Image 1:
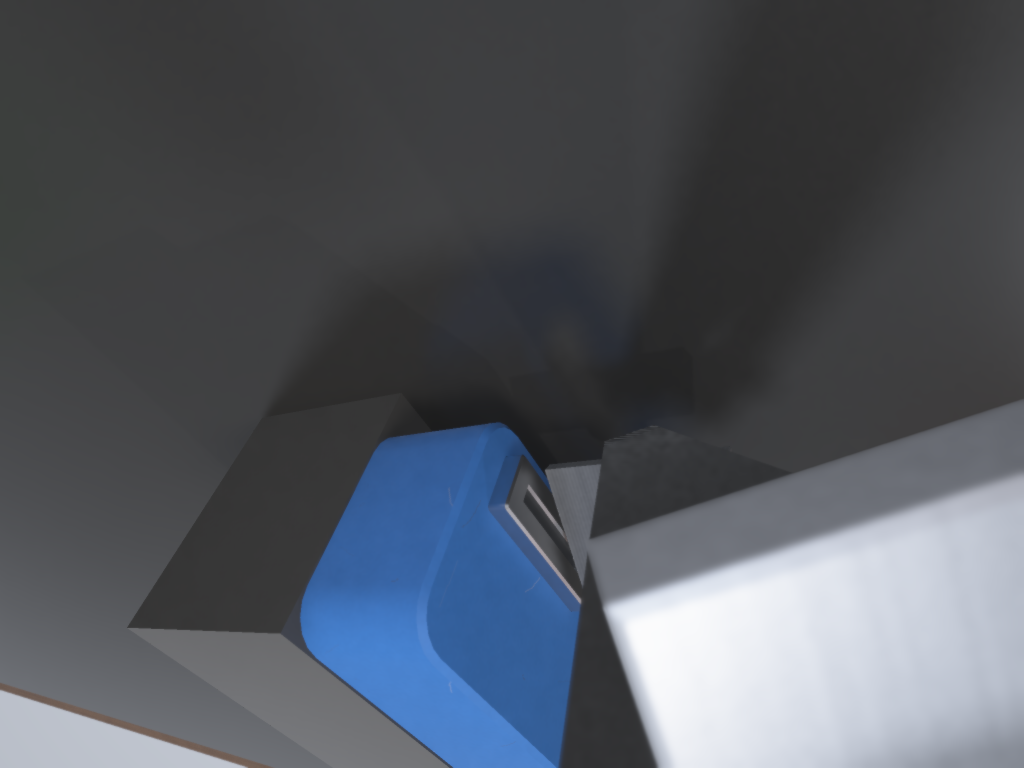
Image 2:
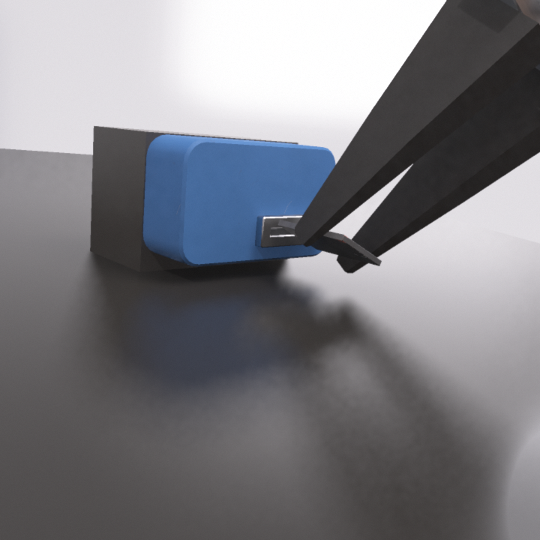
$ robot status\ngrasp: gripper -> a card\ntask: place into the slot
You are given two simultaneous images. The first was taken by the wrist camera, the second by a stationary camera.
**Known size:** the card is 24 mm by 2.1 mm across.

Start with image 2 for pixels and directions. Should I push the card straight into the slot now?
No. Roll the card 25.7 degrees counterclockwise, as seen from its tail end. Shift the card 1.2 mm up in the image and 0.7 mm closer to the camera. Then push it straight in.
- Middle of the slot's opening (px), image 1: x=558, y=536
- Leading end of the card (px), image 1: x=566, y=528
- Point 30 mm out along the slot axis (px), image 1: x=726, y=528
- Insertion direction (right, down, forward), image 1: [-0.84, 0.15, 0.52]
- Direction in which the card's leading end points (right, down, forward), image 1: [-0.84, 0.15, 0.52]
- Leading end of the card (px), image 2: x=298, y=235
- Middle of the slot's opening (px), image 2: x=295, y=231
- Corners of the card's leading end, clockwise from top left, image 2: x=279, y=219, x=318, y=244, x=316, y=249, x=277, y=224
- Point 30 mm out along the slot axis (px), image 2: x=354, y=245
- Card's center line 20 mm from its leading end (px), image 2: x=337, y=244
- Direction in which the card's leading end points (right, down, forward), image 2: [-0.66, -0.21, 0.73]
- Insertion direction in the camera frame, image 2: [-0.66, -0.21, 0.73]
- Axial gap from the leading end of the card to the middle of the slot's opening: 1.4 mm
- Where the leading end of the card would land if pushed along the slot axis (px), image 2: x=296, y=234
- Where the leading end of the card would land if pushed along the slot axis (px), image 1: x=559, y=528
